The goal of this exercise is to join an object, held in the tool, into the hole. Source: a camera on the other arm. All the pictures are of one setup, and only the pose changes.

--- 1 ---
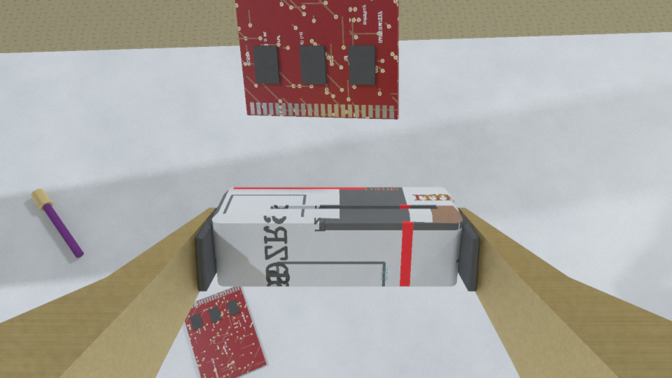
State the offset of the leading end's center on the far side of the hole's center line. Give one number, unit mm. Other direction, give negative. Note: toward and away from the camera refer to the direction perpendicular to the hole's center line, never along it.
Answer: 15.7
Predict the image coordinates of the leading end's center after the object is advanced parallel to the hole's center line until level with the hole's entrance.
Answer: [321, 185]
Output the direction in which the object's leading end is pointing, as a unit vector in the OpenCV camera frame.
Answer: [0.04, 0.93, 0.37]

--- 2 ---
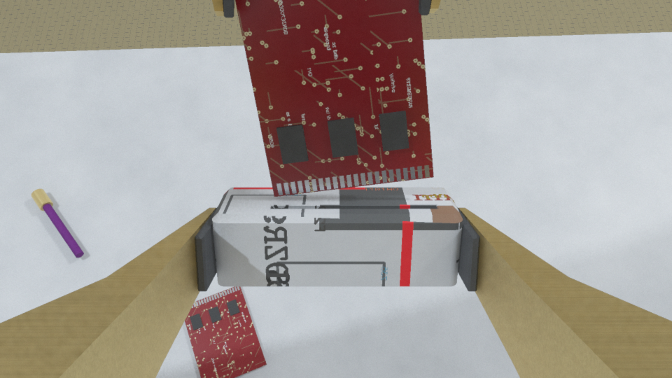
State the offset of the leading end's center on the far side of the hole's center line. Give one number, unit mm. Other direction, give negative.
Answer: 5.4
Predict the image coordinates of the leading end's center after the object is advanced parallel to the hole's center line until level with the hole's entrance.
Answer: [353, 199]
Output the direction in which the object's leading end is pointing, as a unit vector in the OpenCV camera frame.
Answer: [0.14, 0.91, 0.38]

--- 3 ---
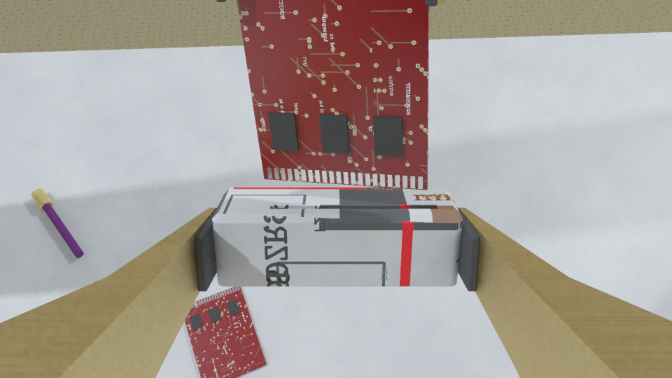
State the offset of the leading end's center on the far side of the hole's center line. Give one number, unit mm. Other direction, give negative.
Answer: -1.2
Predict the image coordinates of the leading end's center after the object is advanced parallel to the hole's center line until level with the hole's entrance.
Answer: [343, 208]
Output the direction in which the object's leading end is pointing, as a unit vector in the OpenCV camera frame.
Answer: [0.07, 0.87, 0.49]

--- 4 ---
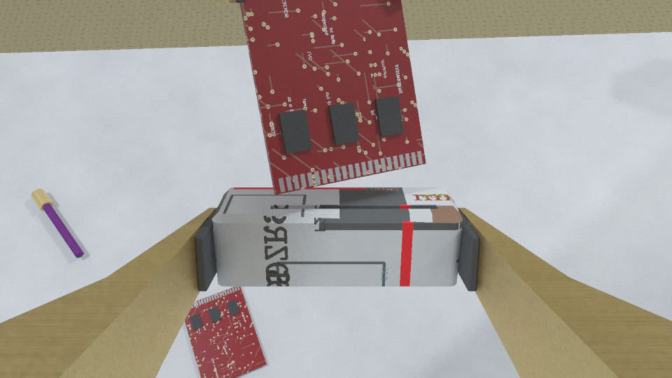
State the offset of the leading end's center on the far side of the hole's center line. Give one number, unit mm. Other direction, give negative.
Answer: 0.1
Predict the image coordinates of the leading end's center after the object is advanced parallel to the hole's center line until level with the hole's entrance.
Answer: [353, 206]
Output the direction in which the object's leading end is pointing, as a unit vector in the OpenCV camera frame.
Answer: [0.17, 0.98, 0.10]

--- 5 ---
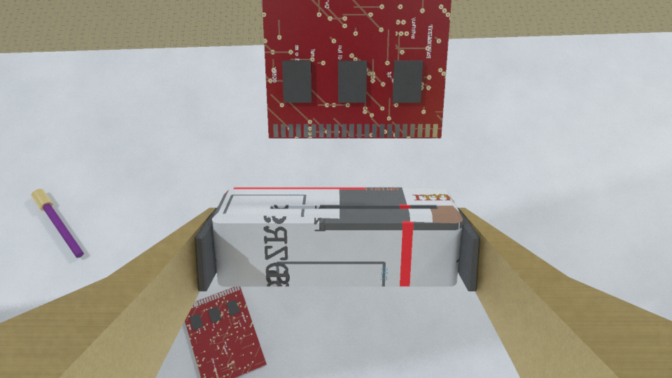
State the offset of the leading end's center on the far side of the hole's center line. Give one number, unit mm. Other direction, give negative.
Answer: 0.0
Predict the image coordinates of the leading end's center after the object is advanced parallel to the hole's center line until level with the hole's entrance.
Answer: [353, 206]
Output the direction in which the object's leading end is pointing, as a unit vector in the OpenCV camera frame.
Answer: [0.00, 0.93, 0.38]

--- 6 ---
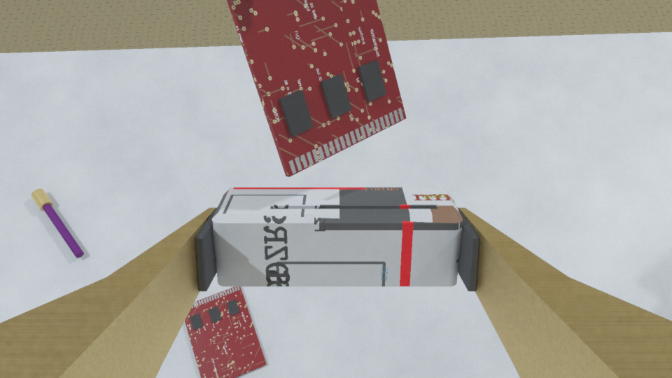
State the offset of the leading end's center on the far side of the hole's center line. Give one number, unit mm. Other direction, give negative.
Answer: 11.8
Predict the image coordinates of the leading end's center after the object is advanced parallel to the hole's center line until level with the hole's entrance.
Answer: [350, 190]
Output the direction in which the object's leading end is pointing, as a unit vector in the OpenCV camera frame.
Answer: [0.28, 0.91, 0.31]
